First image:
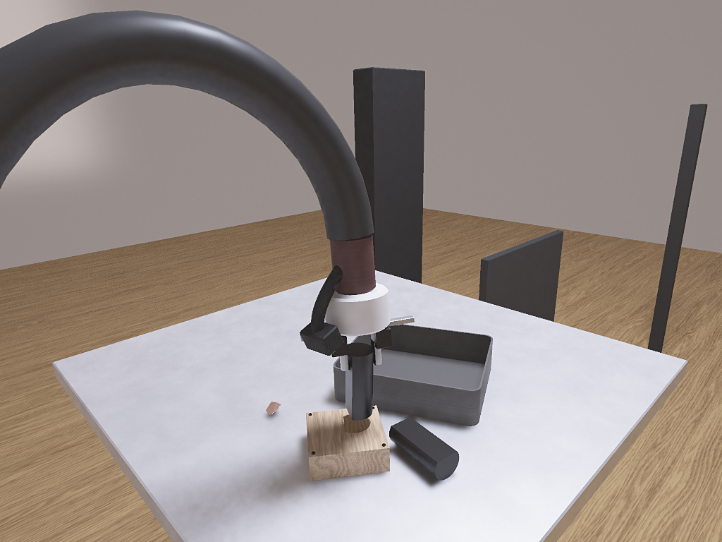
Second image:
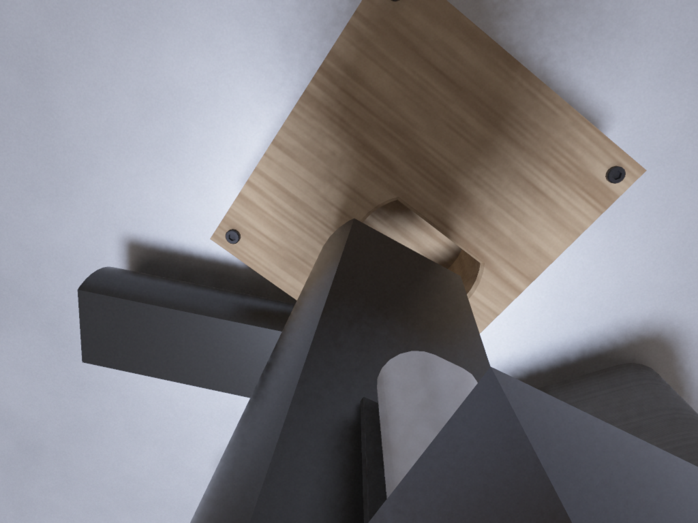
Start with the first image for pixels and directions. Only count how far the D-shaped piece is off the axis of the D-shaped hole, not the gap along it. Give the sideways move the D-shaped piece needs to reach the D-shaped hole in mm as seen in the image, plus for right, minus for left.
-3.9 mm
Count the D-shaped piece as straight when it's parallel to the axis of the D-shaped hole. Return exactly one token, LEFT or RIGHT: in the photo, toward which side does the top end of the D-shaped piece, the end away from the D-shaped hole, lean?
RIGHT
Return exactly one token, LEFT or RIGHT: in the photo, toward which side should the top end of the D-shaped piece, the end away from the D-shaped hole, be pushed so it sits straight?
LEFT
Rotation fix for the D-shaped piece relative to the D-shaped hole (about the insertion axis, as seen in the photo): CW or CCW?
CW
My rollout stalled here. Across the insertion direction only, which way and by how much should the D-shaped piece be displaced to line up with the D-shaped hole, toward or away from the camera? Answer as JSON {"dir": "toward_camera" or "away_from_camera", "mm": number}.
{"dir": "away_from_camera", "mm": 7.1}
